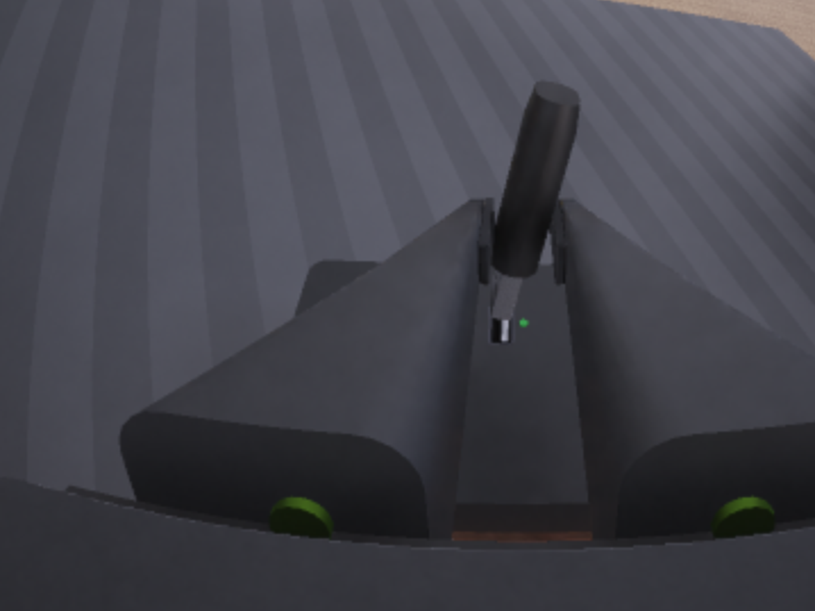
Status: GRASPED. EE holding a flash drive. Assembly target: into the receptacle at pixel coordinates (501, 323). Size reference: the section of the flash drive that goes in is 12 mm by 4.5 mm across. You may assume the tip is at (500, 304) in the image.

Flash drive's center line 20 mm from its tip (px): (521, 227)
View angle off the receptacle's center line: 42°
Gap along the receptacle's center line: 17.2 mm
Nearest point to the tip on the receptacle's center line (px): (500, 274)
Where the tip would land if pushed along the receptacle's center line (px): (501, 353)
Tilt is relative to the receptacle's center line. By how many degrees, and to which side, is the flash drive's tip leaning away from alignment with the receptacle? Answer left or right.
14 degrees, left
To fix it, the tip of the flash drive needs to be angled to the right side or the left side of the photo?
It needs to be angled to the right side.
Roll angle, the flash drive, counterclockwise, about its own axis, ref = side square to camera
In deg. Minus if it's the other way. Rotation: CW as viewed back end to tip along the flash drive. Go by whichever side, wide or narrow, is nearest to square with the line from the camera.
9
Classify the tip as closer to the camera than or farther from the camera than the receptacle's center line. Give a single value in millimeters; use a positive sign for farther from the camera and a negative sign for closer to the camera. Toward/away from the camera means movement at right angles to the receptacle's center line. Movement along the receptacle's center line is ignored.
-9.5
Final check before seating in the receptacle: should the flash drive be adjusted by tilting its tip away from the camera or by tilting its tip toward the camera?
It should be adjusted by tilting its tip 12° away from the camera.
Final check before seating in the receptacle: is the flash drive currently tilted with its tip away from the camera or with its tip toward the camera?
It is tilted with its tip 12° toward the camera.
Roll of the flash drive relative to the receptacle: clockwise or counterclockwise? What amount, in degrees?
0°
